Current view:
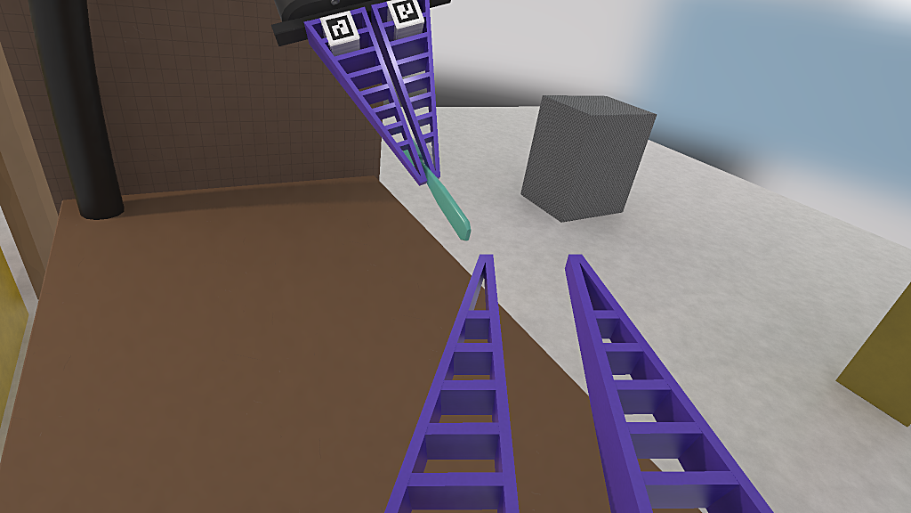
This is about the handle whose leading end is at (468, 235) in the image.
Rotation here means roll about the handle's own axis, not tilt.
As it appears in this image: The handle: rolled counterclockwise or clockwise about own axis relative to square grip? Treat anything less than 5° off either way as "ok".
clockwise

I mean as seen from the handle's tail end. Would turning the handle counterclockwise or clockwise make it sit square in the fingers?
clockwise
